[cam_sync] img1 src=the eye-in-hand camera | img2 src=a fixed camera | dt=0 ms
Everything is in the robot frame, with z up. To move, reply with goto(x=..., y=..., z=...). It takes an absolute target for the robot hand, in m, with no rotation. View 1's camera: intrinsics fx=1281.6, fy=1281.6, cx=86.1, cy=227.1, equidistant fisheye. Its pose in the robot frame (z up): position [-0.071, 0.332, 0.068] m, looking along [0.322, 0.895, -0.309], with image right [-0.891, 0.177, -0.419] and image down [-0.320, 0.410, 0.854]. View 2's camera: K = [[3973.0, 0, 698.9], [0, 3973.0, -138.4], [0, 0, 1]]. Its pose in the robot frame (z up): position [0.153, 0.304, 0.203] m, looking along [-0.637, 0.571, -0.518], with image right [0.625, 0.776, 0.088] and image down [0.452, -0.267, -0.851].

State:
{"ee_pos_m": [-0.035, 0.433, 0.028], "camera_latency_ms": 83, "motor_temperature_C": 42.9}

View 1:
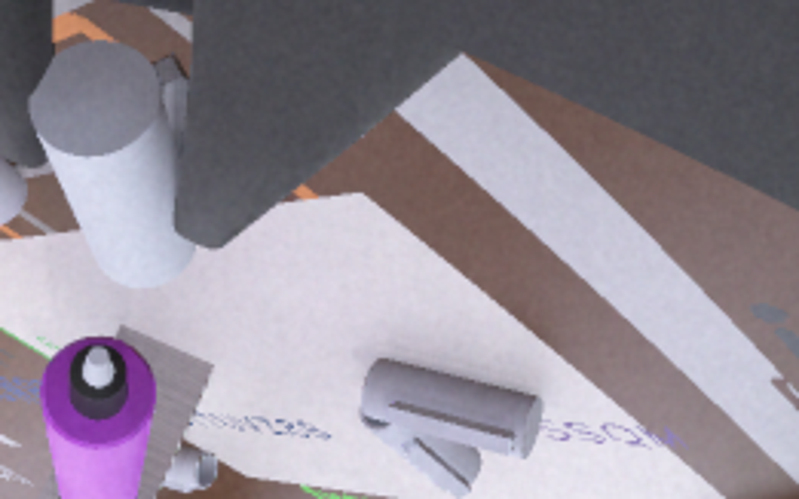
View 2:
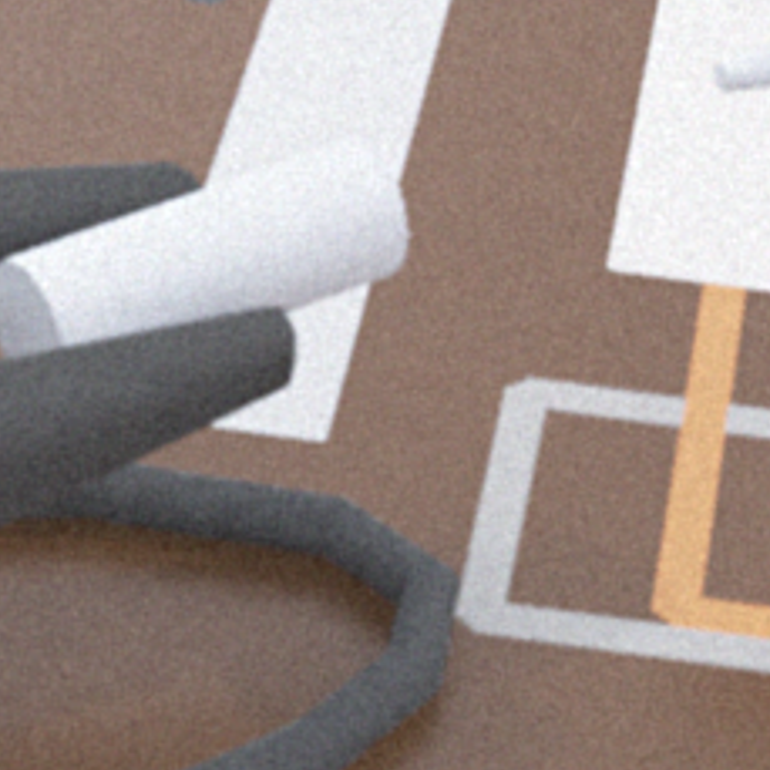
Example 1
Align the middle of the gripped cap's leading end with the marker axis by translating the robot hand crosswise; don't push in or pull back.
goto(x=-0.033, y=0.433, z=0.034)
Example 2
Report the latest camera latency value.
83 ms
